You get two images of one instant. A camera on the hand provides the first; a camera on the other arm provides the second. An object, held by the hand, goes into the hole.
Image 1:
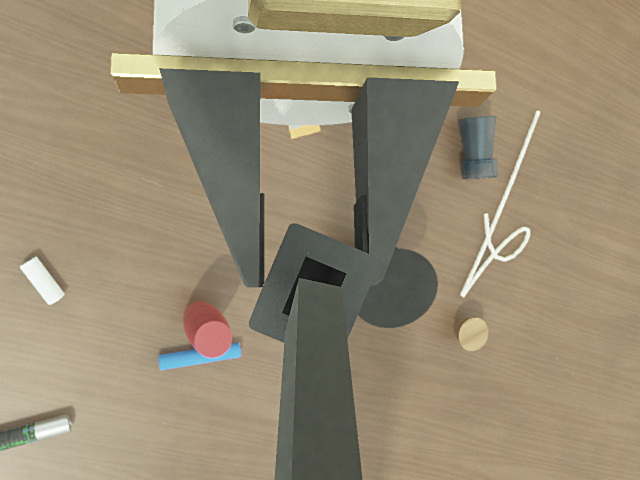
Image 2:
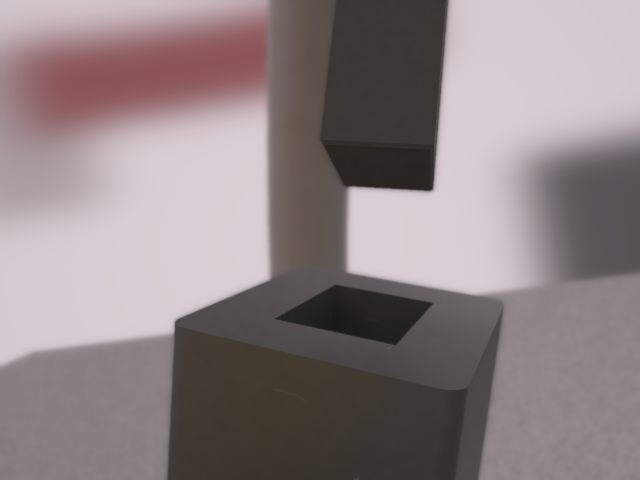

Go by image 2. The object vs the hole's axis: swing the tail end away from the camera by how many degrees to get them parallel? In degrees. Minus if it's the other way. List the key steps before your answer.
If it were straight, the object would be seen about 87° from end-on
It's seen about 107° from end-on
Its tail end leans 107 - 87 = 20° further from the camera, so its tip points nearer to the camera
Final answer: -20
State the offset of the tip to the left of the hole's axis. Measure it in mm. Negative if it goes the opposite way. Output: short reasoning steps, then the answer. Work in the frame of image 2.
Tip at x=382, y=170, hole at x=360, y=310
Gap along the axis ≈ 10.4 mm
Pushed straight in, it lands at x=367, y=304
Its miss has a component of 6.3 px to the right
Scale that way ≈ 13.22 px/mm
Offset = 6.3 / 13.22 = 0.5 mm
Final answer: -0.5
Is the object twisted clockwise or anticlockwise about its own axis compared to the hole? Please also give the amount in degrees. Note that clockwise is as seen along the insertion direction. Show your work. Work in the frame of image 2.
Across its tip, its midline runs from x=331, y=167 to x=433, y=173
Matched to the hole, that would run from x=334, y=170 to x=433, y=170
So it's rolled about 10° anticlockwise
Final answer: anticlockwise, 10°
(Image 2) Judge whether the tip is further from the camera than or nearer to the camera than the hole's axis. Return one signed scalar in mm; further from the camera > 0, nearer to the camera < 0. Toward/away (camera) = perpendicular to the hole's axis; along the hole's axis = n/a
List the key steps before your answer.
Tip at x=382, y=170, hole at x=360, y=310
Gap along the axis ≈ 10.4 mm
Pushed straight in, it lands at x=367, y=304
Its miss has a component of 6.1 px further from the camera
Scale that way ≈ 3.68 px/mm
Offset = 6.1 / 3.68 = 1.7 mm
Final answer: 1.7
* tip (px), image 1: x=312, y=308
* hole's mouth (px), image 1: x=314, y=293
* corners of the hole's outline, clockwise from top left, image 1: x=305, y=256, x=346, y=273, x=322, y=329, x=281, y=312
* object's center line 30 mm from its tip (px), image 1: x=314, y=418
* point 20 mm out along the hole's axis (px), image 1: x=319, y=307
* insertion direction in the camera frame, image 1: [-0.05, -0.02, 1.00]
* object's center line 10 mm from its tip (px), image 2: x=394, y=46
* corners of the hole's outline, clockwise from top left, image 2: x=274, y=319, x=335, y=284, x=434, y=302, x=395, y=345
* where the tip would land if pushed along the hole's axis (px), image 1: x=310, y=301
